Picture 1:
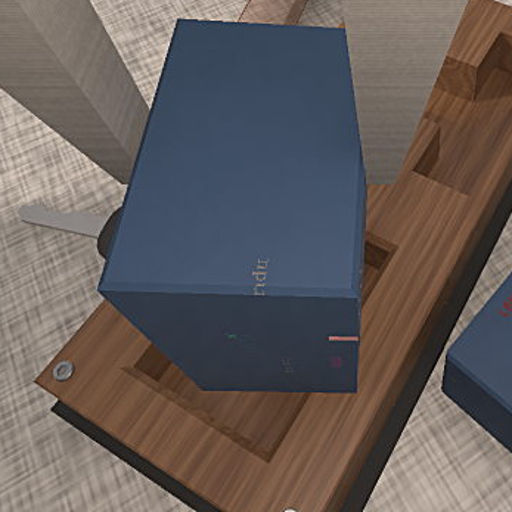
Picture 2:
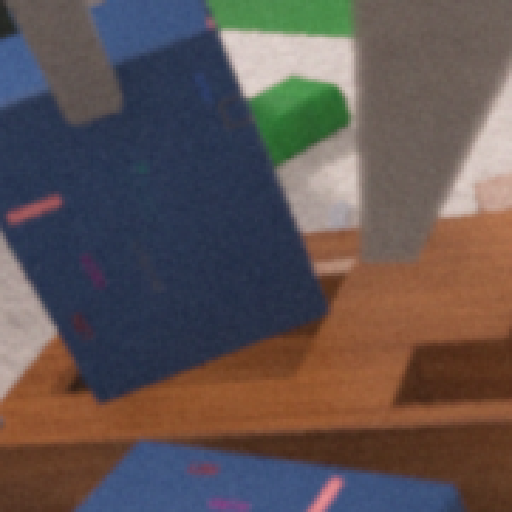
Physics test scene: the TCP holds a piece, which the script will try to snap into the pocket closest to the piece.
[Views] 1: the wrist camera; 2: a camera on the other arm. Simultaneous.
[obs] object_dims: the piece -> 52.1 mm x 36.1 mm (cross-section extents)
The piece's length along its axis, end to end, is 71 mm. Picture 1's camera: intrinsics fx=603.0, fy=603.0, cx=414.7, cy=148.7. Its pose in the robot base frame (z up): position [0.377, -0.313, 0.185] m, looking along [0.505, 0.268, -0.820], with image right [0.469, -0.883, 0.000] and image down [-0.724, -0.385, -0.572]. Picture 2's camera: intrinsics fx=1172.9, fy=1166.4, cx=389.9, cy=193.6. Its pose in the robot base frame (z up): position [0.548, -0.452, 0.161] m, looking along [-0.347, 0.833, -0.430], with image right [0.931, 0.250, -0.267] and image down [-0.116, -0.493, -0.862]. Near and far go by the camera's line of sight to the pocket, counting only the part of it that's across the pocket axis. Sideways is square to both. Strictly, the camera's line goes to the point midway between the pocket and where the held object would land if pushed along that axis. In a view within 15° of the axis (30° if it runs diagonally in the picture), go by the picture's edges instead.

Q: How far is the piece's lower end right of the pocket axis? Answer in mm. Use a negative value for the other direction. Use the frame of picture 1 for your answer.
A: 7.7
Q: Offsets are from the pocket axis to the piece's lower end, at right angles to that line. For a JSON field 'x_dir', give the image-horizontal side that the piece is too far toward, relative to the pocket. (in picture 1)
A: right
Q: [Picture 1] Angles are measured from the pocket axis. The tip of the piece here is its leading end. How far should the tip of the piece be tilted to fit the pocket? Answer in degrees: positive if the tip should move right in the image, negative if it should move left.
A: +3°
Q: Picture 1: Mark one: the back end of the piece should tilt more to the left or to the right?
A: left
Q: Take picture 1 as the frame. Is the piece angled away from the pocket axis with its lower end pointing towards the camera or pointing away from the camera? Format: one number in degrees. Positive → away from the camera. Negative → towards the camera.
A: 4
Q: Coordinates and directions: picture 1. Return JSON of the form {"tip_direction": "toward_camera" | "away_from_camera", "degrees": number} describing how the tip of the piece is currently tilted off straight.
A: {"tip_direction": "away_from_camera", "degrees": 4}
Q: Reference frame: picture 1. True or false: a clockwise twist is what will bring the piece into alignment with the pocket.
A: True
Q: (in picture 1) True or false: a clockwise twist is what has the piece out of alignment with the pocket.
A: False
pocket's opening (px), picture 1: (267, 303)
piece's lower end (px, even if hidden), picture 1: (293, 287)
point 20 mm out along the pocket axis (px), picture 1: (250, 273)
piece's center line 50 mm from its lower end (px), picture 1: (270, 196)
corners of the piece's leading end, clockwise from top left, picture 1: (241, 199), (363, 204), (353, 389), (208, 387)
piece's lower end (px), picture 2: (208, 316)
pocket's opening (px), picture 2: (205, 324)
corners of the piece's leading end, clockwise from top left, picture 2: (100, 316), (299, 238), (327, 315), (104, 404)
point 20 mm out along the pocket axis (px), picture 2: (175, 252)
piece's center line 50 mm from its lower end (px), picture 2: (118, 129)
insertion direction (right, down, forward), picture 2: [0.27, 0.86, 0.43]
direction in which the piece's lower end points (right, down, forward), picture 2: [0.28, 0.81, 0.51]
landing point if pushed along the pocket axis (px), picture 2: (217, 337)
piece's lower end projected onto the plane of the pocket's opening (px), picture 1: (296, 295)
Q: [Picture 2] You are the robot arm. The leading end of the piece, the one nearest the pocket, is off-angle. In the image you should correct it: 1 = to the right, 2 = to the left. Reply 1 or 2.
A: 2
